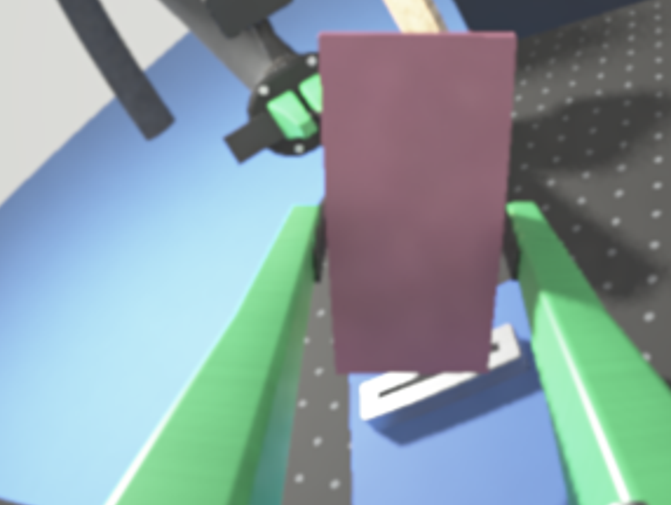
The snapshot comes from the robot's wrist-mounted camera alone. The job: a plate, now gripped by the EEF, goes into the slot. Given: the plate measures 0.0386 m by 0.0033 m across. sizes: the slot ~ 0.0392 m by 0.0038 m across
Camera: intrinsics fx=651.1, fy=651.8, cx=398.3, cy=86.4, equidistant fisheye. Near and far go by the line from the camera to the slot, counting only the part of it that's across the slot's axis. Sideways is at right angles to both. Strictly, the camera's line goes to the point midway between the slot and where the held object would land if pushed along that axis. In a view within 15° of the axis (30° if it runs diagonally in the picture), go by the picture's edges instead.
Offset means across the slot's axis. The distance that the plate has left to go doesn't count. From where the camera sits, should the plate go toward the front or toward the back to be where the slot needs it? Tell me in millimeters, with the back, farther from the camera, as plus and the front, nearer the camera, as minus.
+12 mm

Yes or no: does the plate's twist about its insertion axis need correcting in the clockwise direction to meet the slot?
No

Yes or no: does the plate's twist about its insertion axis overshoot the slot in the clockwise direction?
Yes

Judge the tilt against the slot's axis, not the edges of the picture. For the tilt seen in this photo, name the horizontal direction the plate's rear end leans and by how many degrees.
Right, 28°
